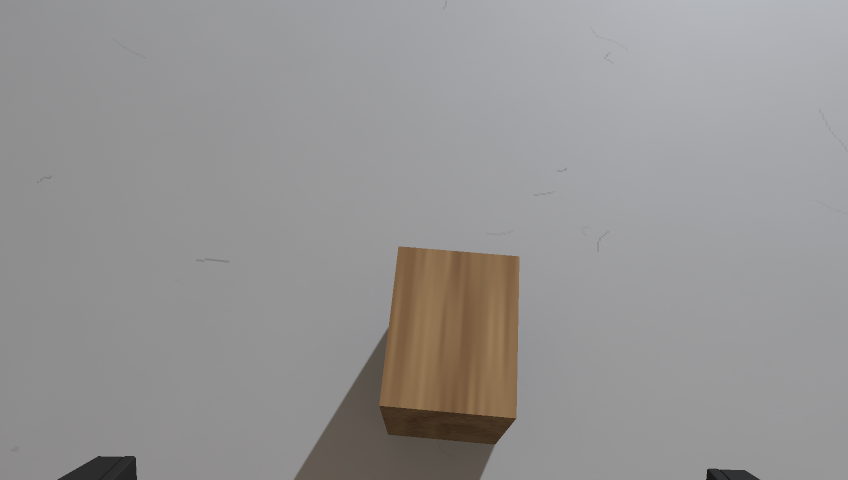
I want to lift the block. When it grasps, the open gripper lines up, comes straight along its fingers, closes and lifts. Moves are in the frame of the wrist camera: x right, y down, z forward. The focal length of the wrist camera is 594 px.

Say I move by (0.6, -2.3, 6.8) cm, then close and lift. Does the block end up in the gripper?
Yes

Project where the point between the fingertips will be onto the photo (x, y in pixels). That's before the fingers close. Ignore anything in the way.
(445, 298)

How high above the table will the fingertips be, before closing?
3.3 cm
